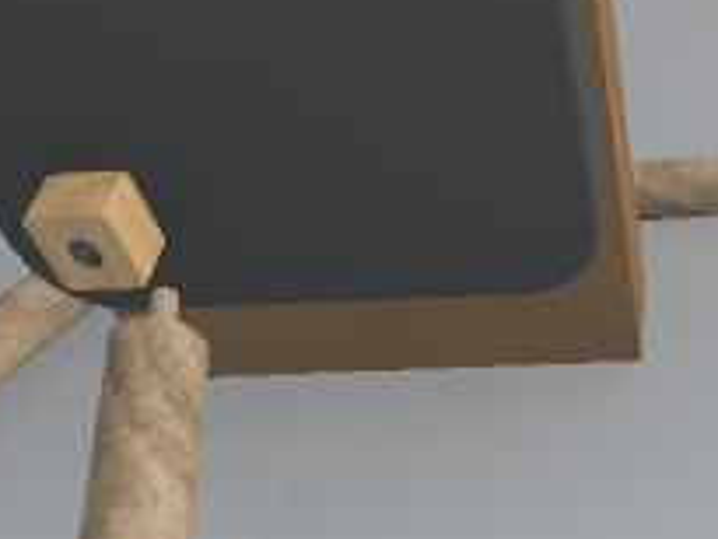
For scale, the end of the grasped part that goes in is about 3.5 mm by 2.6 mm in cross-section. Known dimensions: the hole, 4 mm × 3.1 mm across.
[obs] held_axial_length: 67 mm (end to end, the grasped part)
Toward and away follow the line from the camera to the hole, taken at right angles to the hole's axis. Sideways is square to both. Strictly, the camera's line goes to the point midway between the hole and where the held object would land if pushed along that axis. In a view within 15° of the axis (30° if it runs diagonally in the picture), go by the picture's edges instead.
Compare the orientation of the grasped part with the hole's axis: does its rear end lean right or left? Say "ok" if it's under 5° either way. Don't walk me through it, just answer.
Right

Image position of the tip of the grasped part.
[165, 297]

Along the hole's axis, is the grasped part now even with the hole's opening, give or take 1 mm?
No

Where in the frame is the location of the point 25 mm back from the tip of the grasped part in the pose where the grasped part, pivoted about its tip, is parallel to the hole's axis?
[87, 480]

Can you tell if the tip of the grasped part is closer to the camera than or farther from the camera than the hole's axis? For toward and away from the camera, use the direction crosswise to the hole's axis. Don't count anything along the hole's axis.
Closer

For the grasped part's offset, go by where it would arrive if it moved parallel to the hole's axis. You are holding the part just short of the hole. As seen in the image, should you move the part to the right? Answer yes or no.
No

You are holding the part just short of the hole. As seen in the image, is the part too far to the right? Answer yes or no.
Yes

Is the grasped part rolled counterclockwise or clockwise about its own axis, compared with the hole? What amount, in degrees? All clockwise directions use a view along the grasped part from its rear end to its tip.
Can't tell exactly from this view: probably between 55° clockwise and 14° clockwise. I'd look again from closer, or from another side.

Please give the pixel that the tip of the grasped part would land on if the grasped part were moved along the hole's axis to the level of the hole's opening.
[191, 236]

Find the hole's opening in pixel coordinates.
[85, 253]

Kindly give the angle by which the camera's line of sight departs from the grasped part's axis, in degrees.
51°

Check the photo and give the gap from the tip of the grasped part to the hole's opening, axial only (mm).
10.1 mm

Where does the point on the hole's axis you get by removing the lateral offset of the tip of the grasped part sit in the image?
[54, 315]

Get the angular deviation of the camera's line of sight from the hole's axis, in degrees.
48°

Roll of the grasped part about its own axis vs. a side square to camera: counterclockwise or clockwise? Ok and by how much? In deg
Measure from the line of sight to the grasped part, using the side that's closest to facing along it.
Unclear from this view: somewhere between 24° clockwise and 17° counterclockwise. I'd look again from closer, or from another side.

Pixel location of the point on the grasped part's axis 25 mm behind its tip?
[142, 496]
